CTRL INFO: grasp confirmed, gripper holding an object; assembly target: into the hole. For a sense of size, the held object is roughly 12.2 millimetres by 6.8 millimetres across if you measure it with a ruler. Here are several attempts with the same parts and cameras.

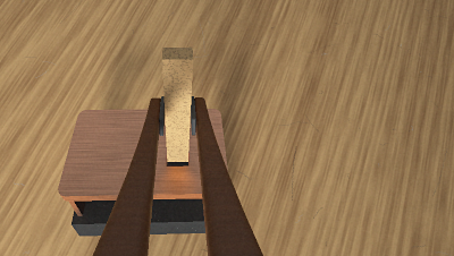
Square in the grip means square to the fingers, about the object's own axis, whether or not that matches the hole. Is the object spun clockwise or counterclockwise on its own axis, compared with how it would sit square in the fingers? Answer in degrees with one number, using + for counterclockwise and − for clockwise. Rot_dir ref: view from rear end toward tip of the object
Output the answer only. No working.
0.0
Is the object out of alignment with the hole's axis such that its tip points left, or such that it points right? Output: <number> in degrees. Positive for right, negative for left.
0.0
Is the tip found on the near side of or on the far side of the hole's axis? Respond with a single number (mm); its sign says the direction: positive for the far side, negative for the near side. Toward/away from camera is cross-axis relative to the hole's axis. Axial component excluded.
0
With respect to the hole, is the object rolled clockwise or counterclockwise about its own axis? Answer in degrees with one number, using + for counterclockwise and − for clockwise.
0.0
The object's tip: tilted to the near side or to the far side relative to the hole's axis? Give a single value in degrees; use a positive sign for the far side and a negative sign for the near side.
0.0
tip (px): [177, 156]
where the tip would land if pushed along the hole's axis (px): [177, 159]

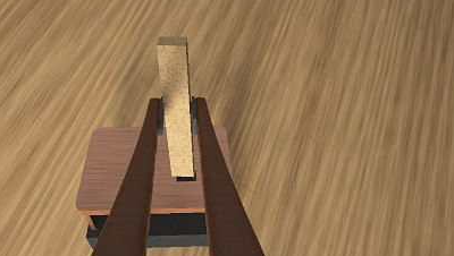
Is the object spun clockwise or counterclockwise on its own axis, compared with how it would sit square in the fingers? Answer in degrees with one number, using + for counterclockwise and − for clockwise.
-6.5
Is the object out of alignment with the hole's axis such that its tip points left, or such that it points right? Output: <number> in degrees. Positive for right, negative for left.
+3.2
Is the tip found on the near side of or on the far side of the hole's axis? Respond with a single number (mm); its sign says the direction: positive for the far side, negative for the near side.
-9
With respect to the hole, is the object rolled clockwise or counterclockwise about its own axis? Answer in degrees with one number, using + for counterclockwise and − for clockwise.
-6.1
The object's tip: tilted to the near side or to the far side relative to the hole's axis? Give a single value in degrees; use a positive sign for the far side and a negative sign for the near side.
-9.1
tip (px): [183, 171]
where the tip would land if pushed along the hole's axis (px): [183, 189]

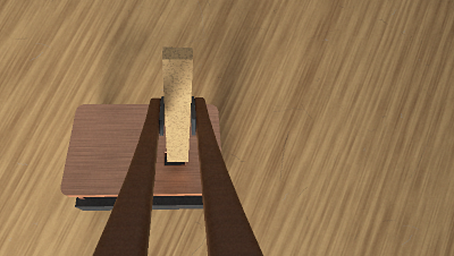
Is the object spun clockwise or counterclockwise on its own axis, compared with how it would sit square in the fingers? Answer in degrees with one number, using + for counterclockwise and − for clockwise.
-0.5
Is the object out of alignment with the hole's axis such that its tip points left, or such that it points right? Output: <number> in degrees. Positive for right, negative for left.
+1.5
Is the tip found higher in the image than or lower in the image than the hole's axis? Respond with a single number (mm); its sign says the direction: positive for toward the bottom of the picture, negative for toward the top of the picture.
+1
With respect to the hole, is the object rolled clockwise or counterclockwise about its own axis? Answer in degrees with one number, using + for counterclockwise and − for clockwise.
-0.5
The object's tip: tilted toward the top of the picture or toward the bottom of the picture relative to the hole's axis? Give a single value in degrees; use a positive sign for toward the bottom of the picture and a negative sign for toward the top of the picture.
+12.5
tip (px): [177, 156]
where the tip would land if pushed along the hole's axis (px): [177, 160]

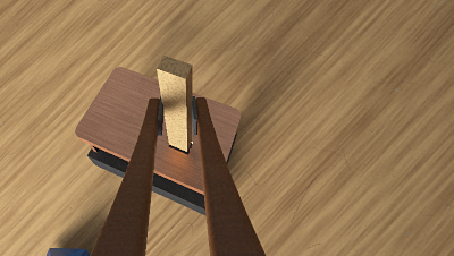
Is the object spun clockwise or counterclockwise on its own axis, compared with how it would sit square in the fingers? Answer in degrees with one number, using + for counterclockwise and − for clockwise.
-23.4
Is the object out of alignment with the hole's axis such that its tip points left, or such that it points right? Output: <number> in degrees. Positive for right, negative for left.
0.0
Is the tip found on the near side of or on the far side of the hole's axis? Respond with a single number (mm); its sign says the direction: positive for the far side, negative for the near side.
0
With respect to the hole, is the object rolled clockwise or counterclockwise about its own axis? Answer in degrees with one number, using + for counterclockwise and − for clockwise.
0.0
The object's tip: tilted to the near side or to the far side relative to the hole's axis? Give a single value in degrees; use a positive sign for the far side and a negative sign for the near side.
0.0
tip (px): [180, 142]
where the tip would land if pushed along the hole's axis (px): [180, 144]

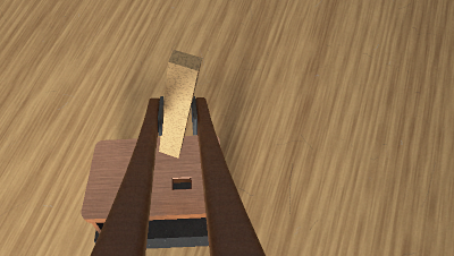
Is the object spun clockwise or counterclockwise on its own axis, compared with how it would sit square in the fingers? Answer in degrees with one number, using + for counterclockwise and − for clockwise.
-17.6
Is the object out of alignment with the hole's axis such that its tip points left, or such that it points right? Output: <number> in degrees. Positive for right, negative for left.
-7.9
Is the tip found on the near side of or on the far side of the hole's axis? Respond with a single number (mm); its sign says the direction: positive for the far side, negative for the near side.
+2
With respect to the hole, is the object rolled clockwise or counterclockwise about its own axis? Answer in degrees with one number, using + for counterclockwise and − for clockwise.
-17.6
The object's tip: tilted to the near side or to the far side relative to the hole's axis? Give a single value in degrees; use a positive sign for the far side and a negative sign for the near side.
+6.9
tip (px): [170, 149]
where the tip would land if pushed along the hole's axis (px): [176, 181]

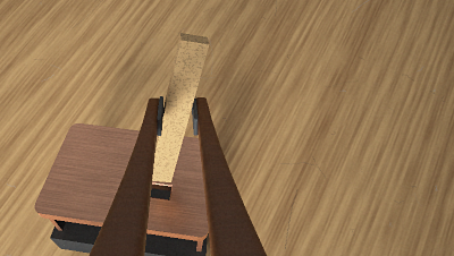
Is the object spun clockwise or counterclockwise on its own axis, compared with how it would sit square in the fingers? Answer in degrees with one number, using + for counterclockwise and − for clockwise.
+1.5
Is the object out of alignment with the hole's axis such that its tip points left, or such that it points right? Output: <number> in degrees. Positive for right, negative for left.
-13.2
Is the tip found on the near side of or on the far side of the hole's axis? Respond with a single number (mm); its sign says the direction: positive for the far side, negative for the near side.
+3
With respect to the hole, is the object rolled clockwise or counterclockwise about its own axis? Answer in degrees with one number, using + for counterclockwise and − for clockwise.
+8.6
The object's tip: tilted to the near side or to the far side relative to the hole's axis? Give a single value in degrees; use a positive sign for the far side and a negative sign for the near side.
-14.0
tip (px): [160, 176]
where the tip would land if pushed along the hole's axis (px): [161, 185]

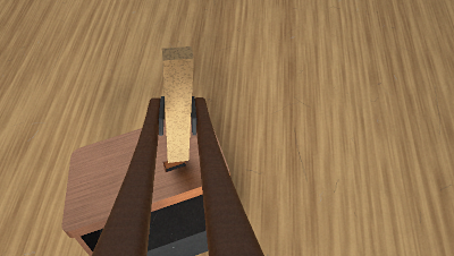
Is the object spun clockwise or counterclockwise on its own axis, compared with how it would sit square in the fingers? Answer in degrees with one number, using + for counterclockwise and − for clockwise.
+5.5
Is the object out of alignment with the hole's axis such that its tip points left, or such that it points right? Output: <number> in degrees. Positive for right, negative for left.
-8.8
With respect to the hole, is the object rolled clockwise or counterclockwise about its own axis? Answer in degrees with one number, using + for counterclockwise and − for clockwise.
-6.6
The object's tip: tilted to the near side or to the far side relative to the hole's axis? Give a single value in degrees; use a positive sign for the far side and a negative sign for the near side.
+13.9
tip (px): [177, 156]
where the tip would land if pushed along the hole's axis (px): [179, 161]

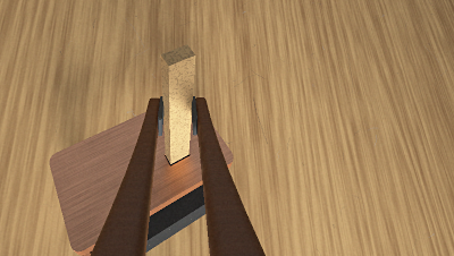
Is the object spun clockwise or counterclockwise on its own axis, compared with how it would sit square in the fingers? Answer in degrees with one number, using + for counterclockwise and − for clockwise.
+28.6
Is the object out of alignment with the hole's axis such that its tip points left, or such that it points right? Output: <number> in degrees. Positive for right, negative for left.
+0.3
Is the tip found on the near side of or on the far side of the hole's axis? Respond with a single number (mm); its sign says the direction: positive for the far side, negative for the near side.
0
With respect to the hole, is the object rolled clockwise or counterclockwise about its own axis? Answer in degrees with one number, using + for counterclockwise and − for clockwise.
0.0
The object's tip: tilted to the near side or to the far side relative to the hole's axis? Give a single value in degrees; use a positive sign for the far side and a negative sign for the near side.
+0.1
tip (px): [177, 154]
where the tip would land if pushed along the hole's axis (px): [177, 154]
